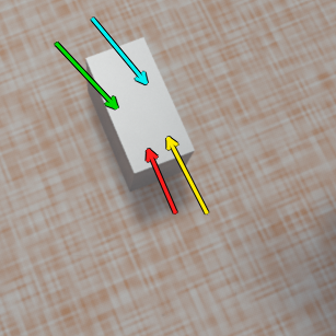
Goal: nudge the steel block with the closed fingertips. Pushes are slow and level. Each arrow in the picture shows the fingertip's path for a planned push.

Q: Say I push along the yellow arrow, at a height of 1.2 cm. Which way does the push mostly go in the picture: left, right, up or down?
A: up

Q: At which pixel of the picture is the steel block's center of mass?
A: (136, 118)

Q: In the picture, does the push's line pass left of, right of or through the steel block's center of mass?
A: Right of it

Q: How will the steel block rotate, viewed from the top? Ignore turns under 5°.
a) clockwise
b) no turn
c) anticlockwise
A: c
